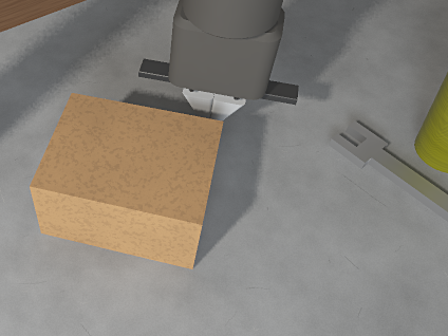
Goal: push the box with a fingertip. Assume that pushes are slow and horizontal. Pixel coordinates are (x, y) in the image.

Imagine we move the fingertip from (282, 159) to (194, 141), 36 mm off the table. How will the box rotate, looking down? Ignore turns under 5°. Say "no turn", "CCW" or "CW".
CCW
